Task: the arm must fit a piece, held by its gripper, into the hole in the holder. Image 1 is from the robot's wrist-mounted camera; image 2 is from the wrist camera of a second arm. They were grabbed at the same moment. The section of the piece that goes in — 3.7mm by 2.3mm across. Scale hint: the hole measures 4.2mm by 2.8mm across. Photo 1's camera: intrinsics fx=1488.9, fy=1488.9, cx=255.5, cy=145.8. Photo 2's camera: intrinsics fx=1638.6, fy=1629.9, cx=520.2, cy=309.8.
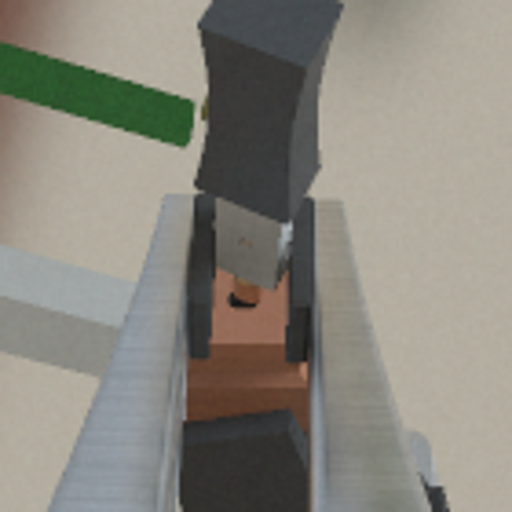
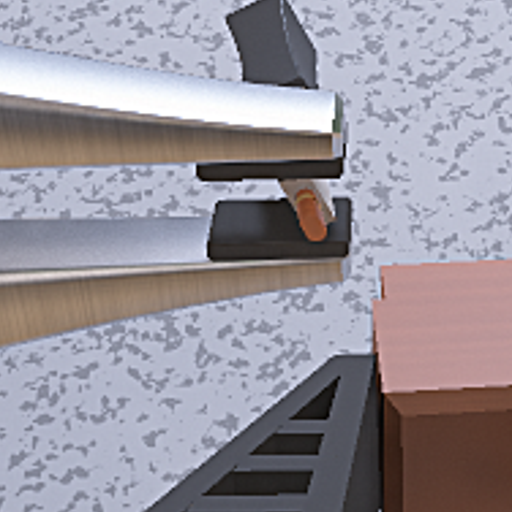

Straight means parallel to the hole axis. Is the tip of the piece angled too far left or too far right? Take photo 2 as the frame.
Too far right
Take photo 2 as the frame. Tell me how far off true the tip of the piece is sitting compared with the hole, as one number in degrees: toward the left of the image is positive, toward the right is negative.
-4°
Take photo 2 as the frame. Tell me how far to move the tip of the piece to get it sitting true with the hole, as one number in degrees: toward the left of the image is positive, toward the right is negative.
4°
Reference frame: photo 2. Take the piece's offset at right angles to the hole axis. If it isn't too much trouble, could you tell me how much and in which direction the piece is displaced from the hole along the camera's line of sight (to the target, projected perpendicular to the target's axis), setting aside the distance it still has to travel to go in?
1.3 mm toward the camera
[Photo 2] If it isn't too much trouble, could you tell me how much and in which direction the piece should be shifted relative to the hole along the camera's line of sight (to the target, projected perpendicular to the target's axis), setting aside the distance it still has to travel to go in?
1.3 mm away from the camera
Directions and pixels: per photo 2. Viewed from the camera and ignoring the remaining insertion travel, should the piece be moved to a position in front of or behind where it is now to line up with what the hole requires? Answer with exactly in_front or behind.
behind
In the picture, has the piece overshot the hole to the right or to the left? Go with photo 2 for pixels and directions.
It has overshot to the left.
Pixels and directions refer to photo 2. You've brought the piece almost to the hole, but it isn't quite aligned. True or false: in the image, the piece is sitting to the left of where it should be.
True
